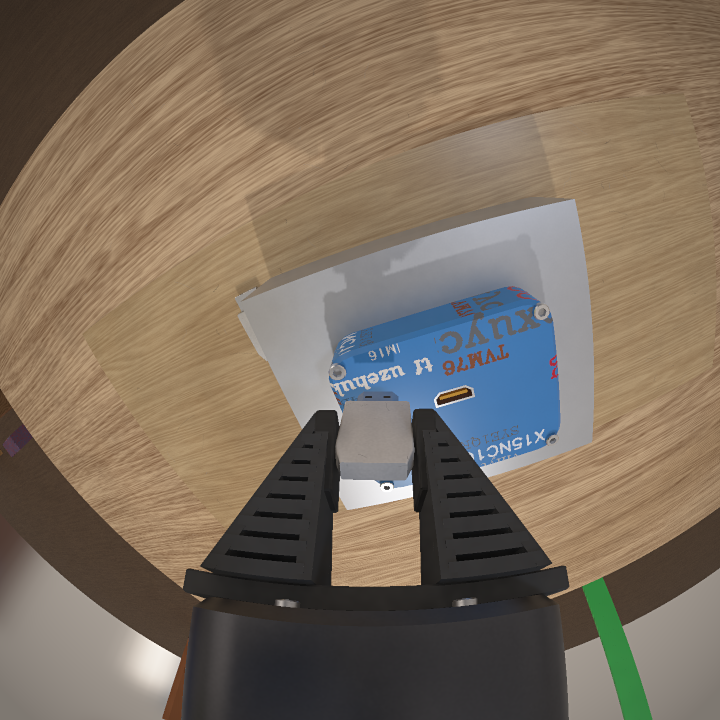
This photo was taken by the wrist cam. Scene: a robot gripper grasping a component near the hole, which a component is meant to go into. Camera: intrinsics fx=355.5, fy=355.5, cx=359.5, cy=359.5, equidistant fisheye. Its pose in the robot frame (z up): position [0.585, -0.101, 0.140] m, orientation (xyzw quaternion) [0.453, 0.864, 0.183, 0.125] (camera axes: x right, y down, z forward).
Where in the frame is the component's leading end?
[378, 397]
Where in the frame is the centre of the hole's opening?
[453, 395]
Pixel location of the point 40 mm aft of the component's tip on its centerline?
[373, 470]
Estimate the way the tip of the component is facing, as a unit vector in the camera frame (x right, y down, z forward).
[0.07, -0.37, 0.93]
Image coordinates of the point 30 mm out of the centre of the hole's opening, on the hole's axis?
[470, 444]
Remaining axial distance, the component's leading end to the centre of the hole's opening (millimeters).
10.3 mm
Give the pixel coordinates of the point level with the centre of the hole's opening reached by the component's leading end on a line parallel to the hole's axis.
[378, 382]
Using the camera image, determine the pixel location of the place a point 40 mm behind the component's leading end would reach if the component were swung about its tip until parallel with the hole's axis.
[377, 478]
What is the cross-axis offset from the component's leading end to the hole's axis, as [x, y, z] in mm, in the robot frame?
[-12.1, 27.2, 0.0]
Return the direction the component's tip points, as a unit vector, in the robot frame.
[0.04, 0.06, -1.00]
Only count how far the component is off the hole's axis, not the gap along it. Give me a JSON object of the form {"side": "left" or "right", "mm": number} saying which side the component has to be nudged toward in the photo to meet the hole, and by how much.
{"side": "right", "mm": 27.4}
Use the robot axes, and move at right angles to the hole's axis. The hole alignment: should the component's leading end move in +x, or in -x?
-x
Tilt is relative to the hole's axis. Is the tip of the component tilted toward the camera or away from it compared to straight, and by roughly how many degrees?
Away from the camera, 4°
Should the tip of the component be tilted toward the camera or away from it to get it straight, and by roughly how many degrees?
Toward the camera, 4°
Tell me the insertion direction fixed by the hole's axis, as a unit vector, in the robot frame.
[0.00, 0.00, -1.00]
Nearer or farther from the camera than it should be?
nearer
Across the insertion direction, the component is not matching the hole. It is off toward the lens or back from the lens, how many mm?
Toward the lens, 11.8 mm.
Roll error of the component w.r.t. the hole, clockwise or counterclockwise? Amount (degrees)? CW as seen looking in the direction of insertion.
Clockwise, 18 degrees
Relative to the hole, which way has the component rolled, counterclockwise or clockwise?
Clockwise
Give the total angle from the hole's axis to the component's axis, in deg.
4 degrees
